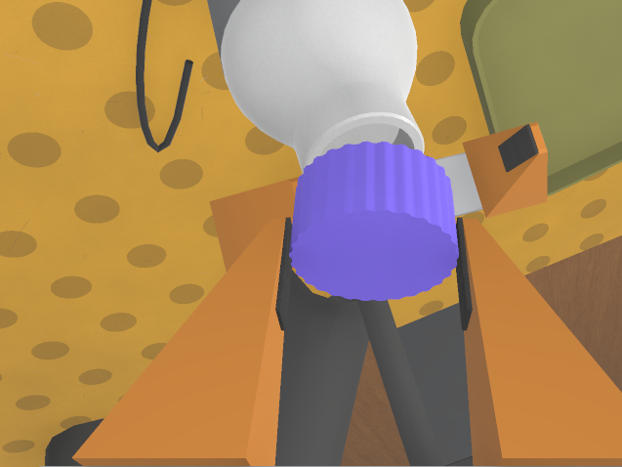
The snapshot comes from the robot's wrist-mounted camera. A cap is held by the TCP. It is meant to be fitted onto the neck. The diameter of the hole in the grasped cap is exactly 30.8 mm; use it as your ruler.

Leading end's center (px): (374, 194)
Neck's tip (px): (365, 163)
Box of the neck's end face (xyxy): [306, 115, 422, 205]
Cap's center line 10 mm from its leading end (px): (374, 231)
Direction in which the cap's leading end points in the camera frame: [0.00, -0.78, 0.62]
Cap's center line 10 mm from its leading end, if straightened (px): (387, 227)
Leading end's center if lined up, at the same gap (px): (380, 198)
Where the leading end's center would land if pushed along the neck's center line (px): (359, 160)
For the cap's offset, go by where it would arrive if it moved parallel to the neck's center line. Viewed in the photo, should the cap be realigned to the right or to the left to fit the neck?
Right
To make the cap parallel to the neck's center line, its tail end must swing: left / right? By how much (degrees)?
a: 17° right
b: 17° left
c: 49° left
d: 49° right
a
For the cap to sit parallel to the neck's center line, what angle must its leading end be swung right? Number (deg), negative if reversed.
-17
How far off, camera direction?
1.9 mm too close to the camera.
